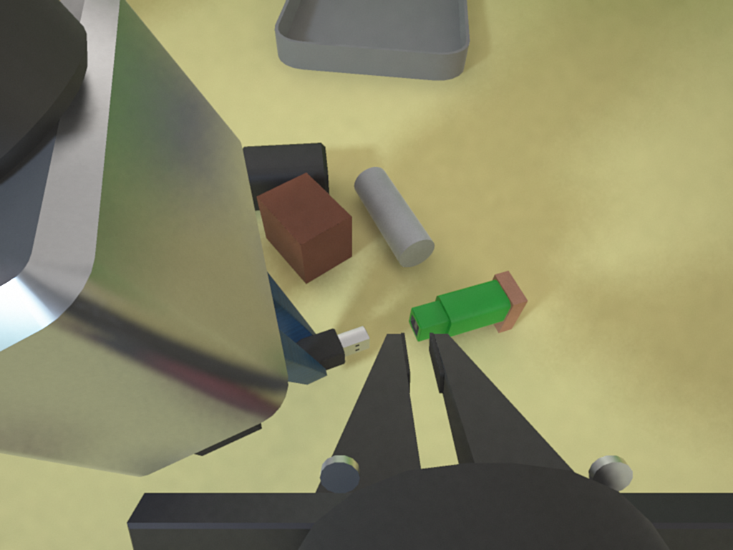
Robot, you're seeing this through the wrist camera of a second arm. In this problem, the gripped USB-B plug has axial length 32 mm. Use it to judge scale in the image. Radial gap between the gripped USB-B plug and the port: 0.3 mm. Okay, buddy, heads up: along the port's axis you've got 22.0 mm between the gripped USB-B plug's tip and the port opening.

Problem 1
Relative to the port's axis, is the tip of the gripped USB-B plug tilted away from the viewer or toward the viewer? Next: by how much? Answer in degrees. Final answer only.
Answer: Away, 2°

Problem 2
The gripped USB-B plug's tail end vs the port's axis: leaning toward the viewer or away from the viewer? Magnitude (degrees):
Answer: Toward, 2°

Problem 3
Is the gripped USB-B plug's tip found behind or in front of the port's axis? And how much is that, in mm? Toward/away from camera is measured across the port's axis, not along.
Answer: In front, 2.3 mm

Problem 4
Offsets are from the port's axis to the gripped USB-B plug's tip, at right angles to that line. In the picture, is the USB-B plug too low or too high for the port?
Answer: It's too high in the picture.

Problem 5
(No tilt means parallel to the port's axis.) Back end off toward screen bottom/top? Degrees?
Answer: Toward screen bottom, 3°

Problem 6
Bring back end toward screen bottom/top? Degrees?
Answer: Toward screen top, 3°

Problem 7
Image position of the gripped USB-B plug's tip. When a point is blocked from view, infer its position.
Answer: [366, 336]

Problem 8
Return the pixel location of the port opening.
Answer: [414, 325]

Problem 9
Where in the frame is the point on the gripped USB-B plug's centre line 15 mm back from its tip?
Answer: [333, 348]

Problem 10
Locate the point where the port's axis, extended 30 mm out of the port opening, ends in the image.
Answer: [348, 344]

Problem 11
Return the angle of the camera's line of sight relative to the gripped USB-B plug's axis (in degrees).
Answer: 78°

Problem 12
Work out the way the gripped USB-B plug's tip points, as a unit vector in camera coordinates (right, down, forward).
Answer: [0.92, -0.29, 0.25]

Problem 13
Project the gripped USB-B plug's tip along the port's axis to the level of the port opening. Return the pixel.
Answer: [415, 322]

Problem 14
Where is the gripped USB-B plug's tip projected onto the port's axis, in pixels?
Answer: [366, 339]

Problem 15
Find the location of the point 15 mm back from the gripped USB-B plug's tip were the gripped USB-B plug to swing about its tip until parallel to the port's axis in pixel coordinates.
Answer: [332, 346]

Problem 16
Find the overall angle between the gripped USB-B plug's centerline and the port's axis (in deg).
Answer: 4°
